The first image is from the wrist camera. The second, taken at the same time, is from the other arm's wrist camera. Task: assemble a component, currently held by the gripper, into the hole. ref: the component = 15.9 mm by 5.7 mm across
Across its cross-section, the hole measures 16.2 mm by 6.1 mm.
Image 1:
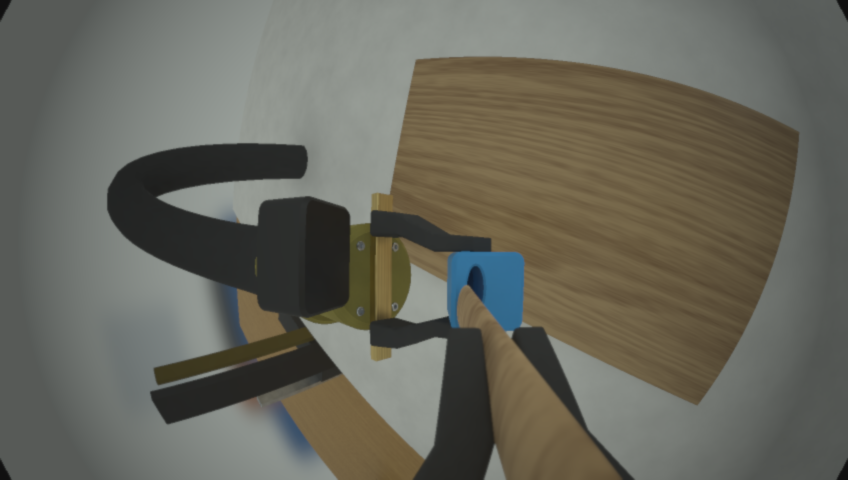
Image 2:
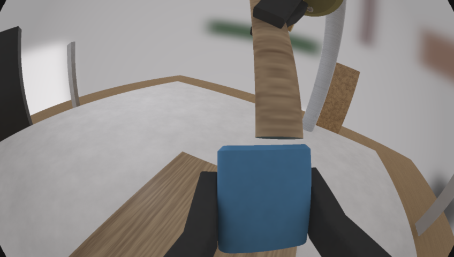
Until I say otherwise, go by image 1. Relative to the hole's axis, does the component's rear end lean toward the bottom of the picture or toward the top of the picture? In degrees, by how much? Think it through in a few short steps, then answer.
Tip at x=465, y=308
50 mm back along its center line: x=494, y=369
If it were straight, that would be at x=495, y=358
The difference has a component of 10.8 px toward the bottom of the picture
At about 5.19 px/mm, that's 10.8 / 5.19 = 2.1 mm
Its rear end leans asin(2.1 / 50) = 2° that way, so its tip points toward the top of the picture
Answer: down, 2 degrees
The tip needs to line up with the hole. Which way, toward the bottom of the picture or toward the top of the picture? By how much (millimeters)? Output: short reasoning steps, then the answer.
Tip at x=465, y=308, hole at x=475, y=289
Gap along the axis ≈ 2.4 mm
Pushed straight in, it lands at x=464, y=306
Its miss has a component of 17.5 px toward the bottom of the picture
Scale that way ≈ 2.85 px/mm
Offset = 17.5 / 2.85 = 6.1 mm
Answer: up, 6.1 mm
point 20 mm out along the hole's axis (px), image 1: x=485, y=297
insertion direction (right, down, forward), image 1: [0.03, 0.05, 1.00]
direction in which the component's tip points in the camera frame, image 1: [0.03, 0.01, 1.00]
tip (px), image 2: x=280, y=138
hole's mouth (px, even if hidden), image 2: x=258, y=147
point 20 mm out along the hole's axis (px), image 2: x=256, y=89
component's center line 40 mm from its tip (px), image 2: x=271, y=38
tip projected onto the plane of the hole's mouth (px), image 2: x=280, y=145
